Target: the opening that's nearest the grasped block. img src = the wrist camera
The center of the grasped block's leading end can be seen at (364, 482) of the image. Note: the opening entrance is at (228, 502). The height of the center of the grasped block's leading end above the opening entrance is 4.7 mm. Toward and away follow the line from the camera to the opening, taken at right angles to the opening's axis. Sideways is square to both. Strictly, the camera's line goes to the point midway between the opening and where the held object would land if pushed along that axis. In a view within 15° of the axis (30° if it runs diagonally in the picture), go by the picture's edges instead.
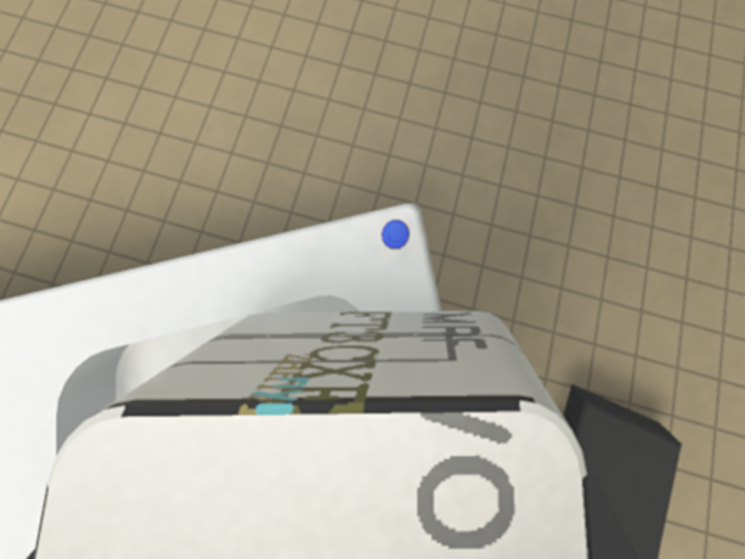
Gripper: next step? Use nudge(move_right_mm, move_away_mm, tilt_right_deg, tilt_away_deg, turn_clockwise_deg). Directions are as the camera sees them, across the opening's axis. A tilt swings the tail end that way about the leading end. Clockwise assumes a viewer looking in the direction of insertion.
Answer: nudge(-21.1, 15.1, 0, 0, -13)
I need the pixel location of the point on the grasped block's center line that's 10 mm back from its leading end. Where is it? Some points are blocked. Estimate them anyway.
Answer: (357, 516)
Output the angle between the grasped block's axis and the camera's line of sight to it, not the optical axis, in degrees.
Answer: 24
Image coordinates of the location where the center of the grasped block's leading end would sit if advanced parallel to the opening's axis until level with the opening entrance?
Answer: (367, 469)
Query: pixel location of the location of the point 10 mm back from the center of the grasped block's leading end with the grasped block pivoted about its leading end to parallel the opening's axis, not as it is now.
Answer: (357, 516)
